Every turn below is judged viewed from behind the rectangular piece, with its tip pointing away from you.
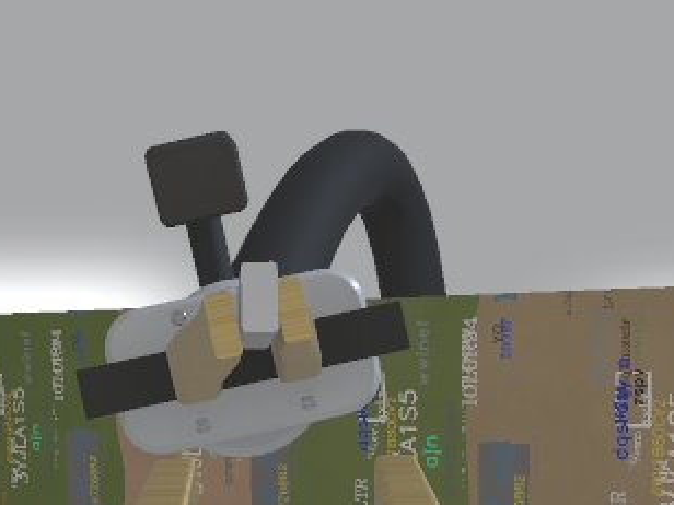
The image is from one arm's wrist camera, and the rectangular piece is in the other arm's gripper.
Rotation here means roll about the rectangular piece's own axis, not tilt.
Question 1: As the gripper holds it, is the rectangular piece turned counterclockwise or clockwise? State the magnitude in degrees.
counterclockwise, 11.2°

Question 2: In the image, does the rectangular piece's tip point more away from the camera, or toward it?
toward

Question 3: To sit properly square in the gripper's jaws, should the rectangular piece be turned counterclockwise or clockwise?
clockwise
